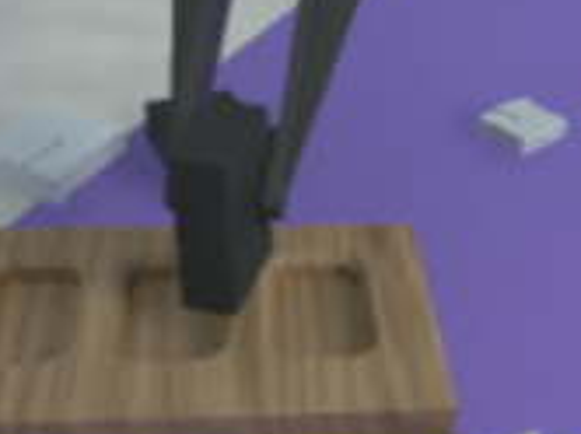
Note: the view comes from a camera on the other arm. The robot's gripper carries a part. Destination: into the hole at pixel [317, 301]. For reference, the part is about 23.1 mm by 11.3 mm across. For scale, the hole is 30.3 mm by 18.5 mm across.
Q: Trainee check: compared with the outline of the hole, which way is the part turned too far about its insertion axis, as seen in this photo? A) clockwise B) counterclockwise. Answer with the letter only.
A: A

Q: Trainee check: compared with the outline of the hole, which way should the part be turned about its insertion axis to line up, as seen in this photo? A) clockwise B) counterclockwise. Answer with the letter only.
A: B

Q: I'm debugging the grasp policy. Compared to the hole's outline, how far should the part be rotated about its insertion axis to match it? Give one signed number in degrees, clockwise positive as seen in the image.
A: -19°

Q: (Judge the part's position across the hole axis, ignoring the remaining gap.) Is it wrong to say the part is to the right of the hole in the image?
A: Yes

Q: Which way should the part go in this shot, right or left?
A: It should go right.

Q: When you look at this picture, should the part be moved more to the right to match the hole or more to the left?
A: right

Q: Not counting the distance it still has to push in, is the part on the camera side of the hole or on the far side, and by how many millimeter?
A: On the far side, 7 mm.

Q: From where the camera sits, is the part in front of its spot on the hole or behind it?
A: behind

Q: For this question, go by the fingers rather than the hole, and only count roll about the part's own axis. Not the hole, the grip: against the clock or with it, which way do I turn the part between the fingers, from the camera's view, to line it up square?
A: against
